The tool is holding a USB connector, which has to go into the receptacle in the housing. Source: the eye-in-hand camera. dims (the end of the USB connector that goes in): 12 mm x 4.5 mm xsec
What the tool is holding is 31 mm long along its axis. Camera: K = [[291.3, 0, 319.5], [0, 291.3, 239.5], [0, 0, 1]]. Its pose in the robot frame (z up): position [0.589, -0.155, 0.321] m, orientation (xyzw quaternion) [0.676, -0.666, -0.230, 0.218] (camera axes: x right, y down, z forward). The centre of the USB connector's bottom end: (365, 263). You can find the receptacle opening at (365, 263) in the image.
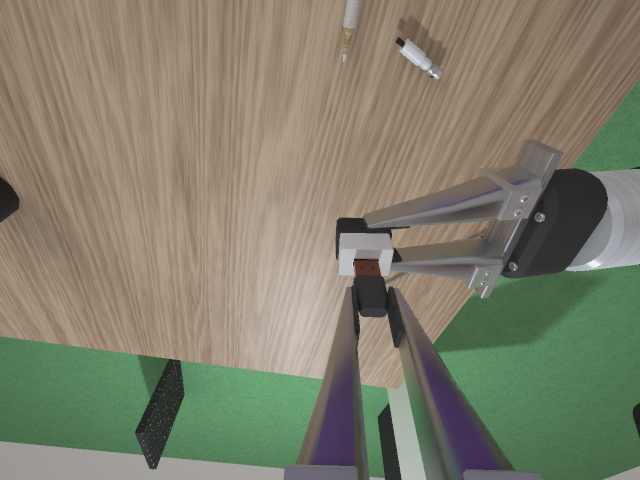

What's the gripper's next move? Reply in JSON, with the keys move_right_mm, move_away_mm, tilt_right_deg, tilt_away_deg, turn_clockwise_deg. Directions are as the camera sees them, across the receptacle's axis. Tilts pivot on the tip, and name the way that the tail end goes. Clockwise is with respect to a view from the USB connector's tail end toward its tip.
{"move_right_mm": 0.0, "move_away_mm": 0.0, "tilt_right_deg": 0, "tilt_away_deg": 0, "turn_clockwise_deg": 0}
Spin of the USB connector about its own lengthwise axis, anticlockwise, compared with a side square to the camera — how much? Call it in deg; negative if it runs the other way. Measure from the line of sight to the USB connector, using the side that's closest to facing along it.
-13
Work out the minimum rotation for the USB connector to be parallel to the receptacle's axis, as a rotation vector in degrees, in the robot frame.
[0, 0, 0]
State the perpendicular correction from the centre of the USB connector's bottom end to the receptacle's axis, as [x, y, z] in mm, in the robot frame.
[0.0, 0.0, 0.0]
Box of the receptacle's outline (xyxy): [352, 258, 379, 267]
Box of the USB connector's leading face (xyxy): [353, 259, 378, 267]
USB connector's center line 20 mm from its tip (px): (370, 293)
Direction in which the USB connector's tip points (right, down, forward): [0.02, -0.60, 0.80]
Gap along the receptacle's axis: 0.3 mm
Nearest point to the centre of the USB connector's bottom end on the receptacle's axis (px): (365, 263)
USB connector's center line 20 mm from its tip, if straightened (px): (370, 293)
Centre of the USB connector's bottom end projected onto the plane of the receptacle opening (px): (365, 263)
